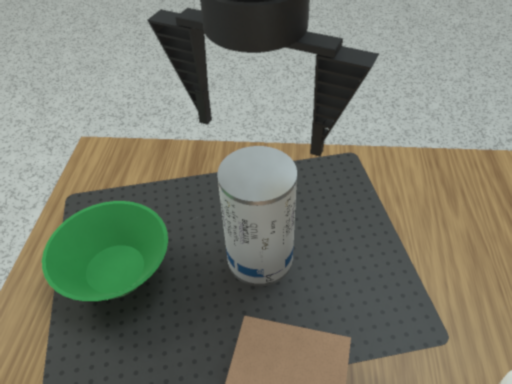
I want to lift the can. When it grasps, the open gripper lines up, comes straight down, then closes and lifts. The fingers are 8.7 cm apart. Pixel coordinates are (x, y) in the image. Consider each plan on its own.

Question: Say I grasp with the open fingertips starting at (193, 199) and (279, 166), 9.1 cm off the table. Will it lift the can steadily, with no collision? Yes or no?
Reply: No

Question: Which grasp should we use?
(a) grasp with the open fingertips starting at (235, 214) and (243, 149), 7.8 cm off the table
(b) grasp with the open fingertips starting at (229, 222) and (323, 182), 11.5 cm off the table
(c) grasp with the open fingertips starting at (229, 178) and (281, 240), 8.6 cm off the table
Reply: (c)

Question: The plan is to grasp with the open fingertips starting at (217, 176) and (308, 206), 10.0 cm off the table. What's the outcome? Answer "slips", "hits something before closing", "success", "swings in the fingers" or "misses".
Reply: success

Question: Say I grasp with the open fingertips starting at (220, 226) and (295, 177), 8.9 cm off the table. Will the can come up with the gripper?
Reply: Yes

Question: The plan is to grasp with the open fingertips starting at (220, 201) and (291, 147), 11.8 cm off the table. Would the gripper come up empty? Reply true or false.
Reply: false

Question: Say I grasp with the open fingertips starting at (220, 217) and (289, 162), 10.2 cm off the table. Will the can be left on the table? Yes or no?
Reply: No

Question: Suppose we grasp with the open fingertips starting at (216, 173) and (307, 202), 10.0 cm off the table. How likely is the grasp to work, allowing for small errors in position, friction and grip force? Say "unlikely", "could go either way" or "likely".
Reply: likely
